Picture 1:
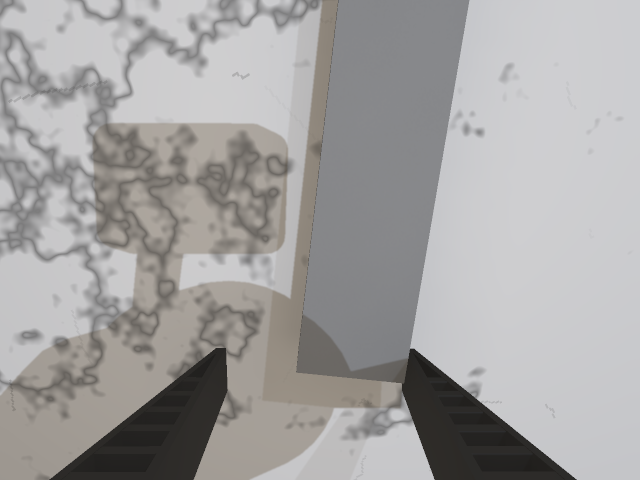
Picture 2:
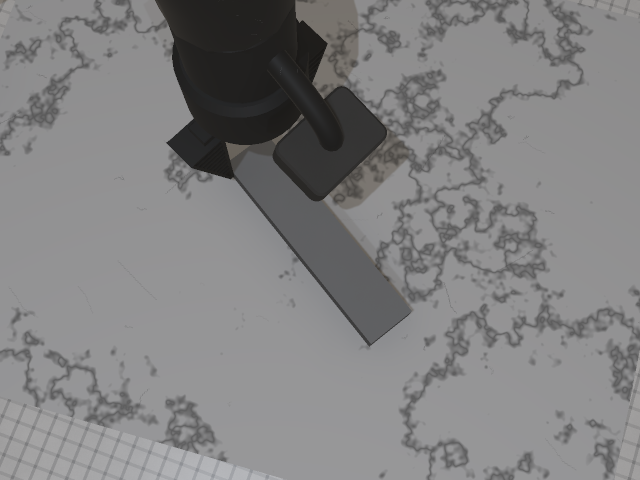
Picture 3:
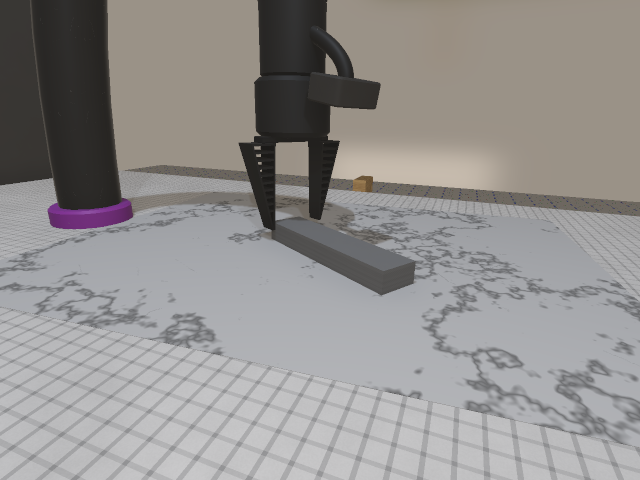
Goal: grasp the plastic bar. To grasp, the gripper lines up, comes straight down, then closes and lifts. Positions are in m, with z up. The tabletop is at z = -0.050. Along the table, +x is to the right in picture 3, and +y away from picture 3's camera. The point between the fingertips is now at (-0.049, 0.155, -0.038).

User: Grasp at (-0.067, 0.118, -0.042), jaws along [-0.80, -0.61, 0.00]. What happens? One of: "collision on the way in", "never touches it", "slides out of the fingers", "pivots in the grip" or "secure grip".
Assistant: collision on the way in
